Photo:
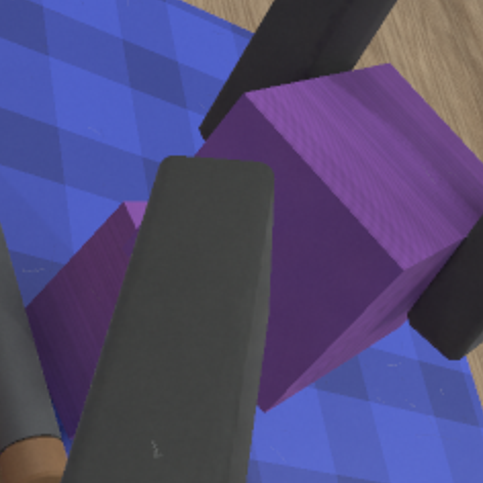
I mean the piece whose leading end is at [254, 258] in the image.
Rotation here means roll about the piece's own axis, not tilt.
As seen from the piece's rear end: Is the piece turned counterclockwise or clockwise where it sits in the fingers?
Counterclockwise
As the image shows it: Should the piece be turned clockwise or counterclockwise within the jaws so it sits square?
Counterclockwise
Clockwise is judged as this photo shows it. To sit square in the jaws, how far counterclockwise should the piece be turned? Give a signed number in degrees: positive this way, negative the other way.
7
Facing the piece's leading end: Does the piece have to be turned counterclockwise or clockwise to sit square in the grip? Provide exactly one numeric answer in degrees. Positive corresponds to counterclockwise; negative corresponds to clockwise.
7
